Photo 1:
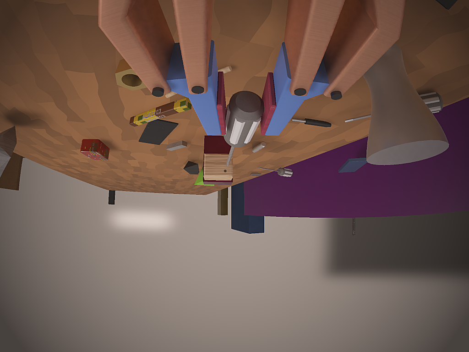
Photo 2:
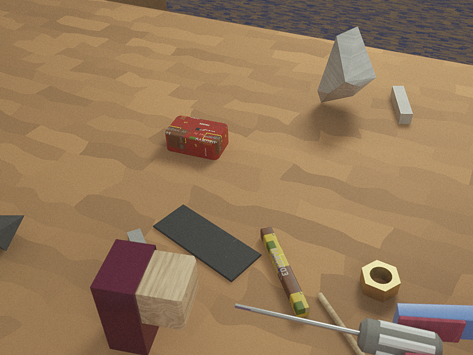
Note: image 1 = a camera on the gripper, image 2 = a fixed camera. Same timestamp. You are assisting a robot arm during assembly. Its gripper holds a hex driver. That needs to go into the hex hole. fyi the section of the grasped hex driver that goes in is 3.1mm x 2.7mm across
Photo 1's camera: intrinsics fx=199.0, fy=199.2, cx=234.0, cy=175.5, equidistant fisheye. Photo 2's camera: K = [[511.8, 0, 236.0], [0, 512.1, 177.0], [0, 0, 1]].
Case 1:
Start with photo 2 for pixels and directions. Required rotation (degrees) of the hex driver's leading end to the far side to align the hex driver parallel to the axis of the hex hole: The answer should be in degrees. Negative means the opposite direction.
2
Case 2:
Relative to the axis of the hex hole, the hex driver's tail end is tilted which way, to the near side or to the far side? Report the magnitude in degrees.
far side, 2°
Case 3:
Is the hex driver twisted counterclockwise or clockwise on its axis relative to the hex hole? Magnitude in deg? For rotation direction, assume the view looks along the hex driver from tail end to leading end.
Unclear from this view: somewhere between 72° clockwise and 16° counterclockwise. I'd look again from closer, or from another side.
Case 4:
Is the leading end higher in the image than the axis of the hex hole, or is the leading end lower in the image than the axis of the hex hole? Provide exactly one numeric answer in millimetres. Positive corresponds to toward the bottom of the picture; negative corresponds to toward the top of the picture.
0.5
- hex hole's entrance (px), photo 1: [225, 170]
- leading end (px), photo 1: [227, 164]
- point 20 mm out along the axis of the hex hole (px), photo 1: [226, 167]
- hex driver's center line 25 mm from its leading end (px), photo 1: [229, 157]
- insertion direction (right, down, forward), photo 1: [-0.10, 0.17, 0.98]
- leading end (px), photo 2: [234, 305]
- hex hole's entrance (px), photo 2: [186, 296]
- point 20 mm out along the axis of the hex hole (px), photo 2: [217, 301]
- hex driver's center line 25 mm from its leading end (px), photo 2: [275, 314]
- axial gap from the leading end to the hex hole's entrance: 30.9 mm
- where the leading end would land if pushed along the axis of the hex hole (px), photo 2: [186, 297]
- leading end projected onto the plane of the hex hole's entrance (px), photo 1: [225, 170]
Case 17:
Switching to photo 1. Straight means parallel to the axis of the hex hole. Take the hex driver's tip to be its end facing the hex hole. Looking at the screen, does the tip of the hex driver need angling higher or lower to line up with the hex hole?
Higher
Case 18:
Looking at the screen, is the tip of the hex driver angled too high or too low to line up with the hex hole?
Too low
